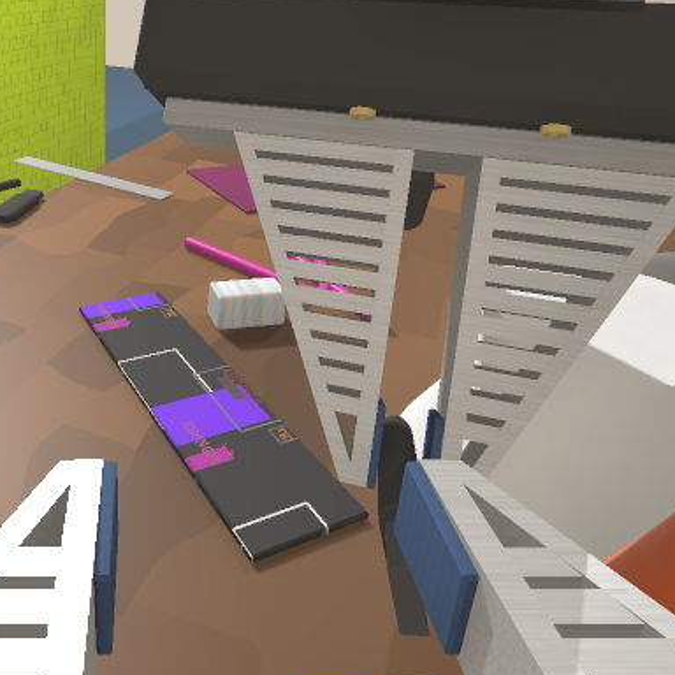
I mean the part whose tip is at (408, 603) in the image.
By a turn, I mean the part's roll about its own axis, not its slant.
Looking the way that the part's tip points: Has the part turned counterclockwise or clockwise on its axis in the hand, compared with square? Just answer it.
clockwise

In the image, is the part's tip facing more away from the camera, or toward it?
toward
